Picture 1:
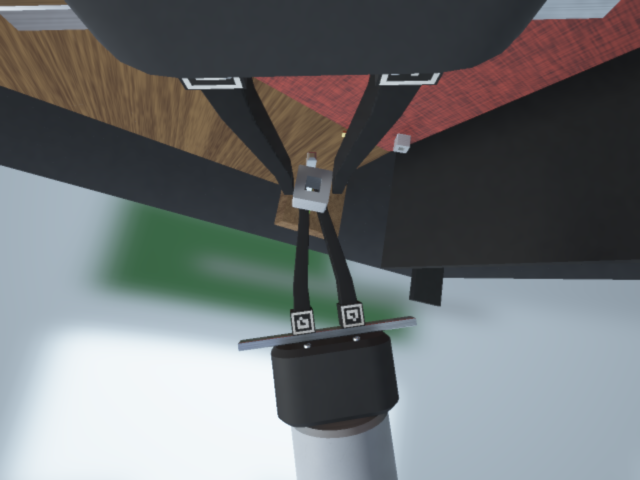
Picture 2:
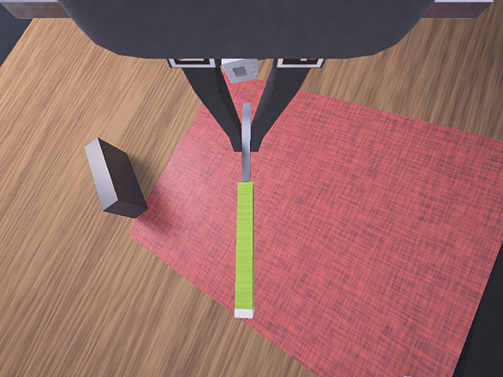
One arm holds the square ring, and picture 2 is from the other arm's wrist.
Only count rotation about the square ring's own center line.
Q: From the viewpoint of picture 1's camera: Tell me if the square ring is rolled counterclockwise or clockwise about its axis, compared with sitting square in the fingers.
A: clockwise
